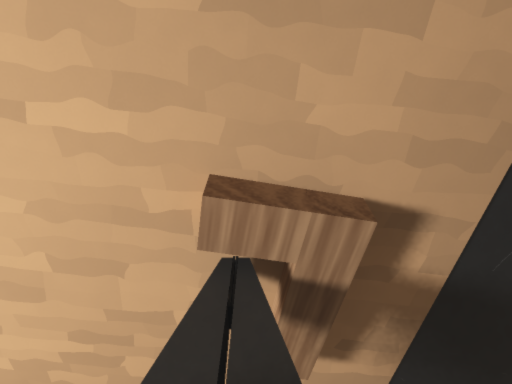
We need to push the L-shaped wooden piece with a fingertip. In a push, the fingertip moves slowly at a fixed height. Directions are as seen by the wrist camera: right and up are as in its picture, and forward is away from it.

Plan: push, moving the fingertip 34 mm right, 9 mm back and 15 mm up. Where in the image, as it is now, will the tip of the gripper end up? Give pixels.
(318, 235)

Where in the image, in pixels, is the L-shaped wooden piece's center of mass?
(293, 276)

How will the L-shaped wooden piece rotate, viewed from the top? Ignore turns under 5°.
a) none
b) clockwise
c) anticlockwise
b

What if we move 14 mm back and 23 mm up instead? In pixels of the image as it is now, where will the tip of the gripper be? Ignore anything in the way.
(234, 215)

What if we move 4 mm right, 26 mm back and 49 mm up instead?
(243, 146)

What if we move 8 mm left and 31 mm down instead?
(219, 336)

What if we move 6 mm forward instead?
(237, 263)

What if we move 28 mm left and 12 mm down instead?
(171, 293)
